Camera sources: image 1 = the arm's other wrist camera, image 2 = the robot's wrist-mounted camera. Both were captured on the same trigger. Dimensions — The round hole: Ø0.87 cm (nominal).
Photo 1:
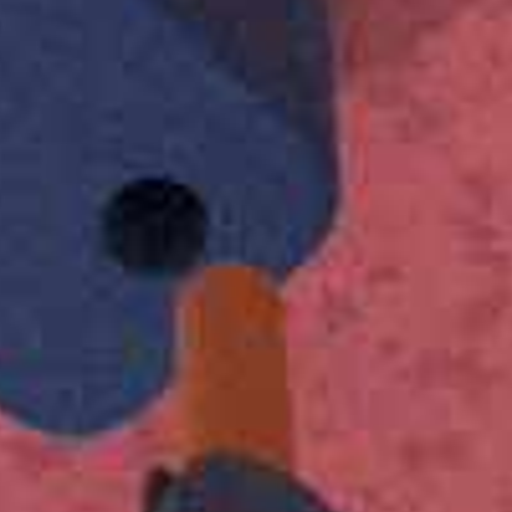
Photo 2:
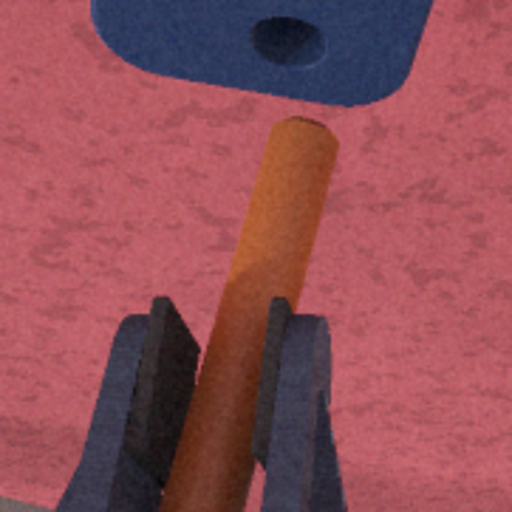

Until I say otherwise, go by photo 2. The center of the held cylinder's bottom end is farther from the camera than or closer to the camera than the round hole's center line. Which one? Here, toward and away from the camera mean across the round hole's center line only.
Farther
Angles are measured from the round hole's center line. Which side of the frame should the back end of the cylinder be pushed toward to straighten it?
Right
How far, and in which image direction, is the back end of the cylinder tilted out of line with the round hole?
7° to the left
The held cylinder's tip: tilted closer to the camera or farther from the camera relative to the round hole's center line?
Closer
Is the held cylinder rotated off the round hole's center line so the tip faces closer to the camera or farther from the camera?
Closer
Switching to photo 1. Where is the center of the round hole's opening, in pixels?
(156, 227)
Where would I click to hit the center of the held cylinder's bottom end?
(228, 291)
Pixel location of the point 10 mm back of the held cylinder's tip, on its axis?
(233, 396)
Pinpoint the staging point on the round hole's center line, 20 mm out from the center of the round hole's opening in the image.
(138, 379)
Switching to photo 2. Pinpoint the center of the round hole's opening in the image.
(288, 44)
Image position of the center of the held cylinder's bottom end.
(307, 128)
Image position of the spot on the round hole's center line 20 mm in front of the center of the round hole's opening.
(267, 187)
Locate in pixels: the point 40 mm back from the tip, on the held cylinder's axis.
(212, 473)
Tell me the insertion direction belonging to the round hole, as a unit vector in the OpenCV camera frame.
[0.00, -0.84, 0.54]
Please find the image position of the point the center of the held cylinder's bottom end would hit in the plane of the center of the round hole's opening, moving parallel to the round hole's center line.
(314, 75)
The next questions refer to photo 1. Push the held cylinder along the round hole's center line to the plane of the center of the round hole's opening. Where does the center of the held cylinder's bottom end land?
(231, 235)
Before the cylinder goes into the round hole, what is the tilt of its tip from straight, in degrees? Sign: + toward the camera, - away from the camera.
+12°
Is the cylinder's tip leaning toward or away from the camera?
It's leaning toward the camera.
